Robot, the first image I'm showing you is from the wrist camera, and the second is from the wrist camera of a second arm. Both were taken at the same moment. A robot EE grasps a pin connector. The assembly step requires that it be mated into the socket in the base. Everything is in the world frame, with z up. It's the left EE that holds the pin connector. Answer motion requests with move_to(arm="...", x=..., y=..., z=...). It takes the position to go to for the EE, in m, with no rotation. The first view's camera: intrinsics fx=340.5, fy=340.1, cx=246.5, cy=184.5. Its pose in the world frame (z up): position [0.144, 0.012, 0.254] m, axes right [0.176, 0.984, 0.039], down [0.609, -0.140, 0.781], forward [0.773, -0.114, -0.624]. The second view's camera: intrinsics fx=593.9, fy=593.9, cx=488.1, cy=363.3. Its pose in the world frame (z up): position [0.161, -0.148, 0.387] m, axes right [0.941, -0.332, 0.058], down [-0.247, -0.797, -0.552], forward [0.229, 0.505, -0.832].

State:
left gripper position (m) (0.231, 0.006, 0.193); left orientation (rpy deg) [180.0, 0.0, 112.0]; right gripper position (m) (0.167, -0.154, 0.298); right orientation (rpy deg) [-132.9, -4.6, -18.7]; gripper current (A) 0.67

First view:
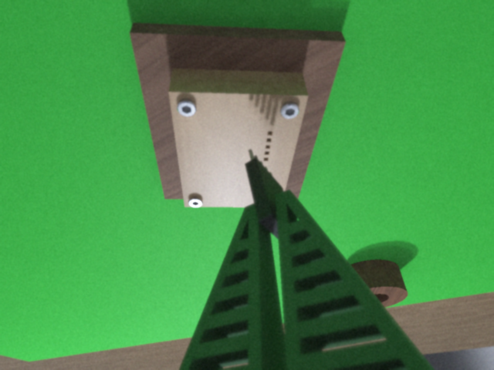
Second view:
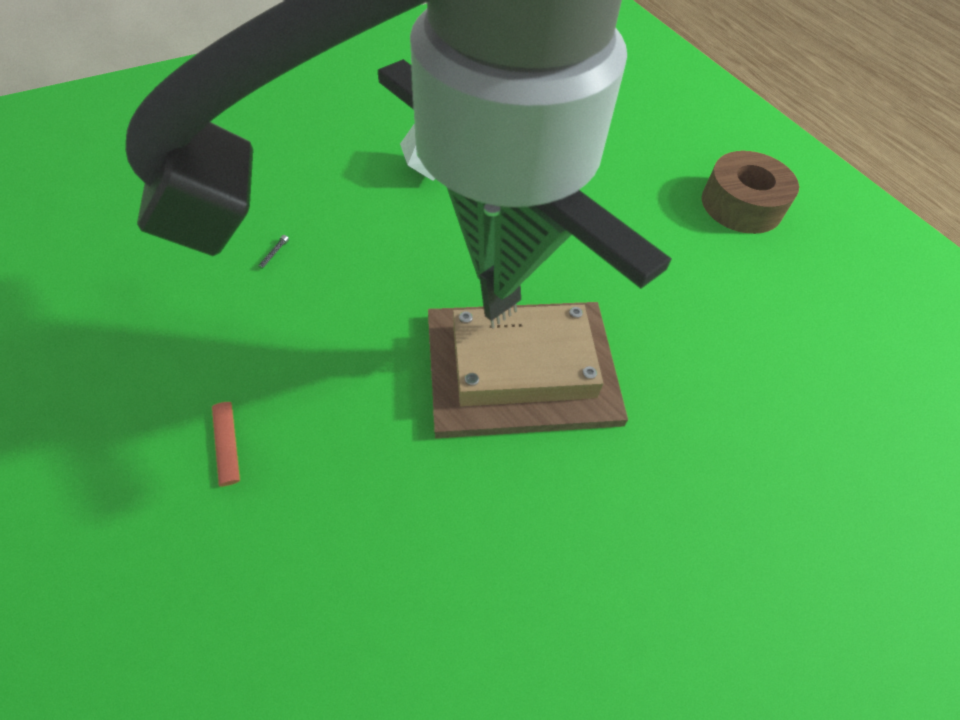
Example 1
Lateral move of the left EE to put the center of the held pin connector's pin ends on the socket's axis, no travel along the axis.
move_to(arm="left", x=0.234, y=0.009, z=0.193)

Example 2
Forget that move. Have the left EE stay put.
move_to(arm="left", x=0.231, y=0.006, z=0.193)
